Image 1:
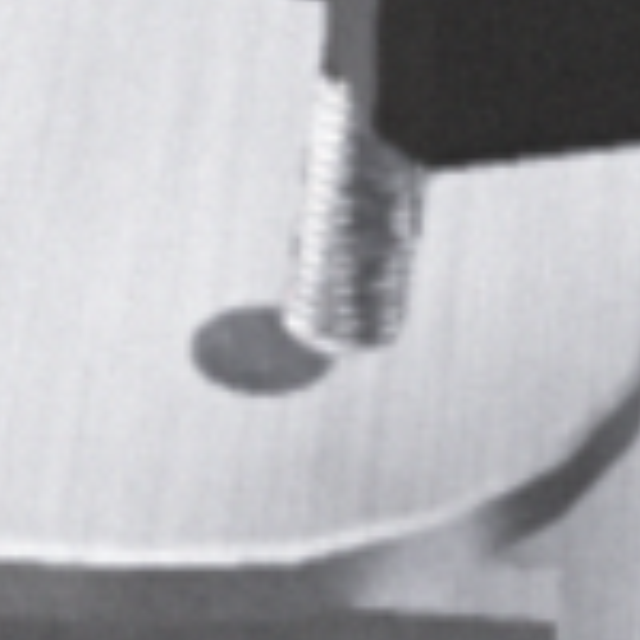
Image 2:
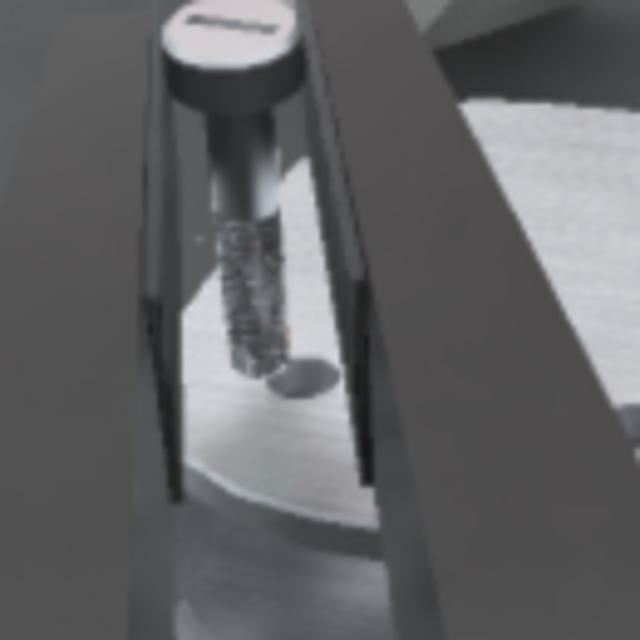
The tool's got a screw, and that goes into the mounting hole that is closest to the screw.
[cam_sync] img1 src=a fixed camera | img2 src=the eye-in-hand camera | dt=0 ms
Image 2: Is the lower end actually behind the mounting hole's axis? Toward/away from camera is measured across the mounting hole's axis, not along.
no
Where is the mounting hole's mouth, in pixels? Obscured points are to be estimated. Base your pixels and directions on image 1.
(263, 349)
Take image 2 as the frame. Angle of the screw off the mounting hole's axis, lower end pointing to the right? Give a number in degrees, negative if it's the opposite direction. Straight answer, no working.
-0.3
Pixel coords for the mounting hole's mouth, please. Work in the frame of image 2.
(302, 377)
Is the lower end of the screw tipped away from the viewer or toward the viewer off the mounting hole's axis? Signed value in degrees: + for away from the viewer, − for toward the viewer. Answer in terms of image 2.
6.6
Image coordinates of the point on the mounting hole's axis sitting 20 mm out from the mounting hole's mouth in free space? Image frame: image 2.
(286, 152)
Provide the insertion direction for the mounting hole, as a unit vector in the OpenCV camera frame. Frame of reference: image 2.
[0.09, 0.90, 0.43]
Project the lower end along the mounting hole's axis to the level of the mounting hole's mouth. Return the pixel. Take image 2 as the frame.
(263, 395)
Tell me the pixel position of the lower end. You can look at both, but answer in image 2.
(259, 359)
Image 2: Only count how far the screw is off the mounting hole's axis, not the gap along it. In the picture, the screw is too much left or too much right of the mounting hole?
Too much left
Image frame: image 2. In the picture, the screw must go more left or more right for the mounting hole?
More right
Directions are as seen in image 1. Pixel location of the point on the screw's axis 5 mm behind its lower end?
(359, 214)
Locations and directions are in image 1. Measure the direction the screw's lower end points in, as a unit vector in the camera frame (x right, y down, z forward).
[-0.05, 0.80, 0.60]
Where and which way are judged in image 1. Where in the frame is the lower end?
(342, 319)
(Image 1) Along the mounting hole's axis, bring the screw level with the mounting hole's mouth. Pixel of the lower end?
(340, 388)
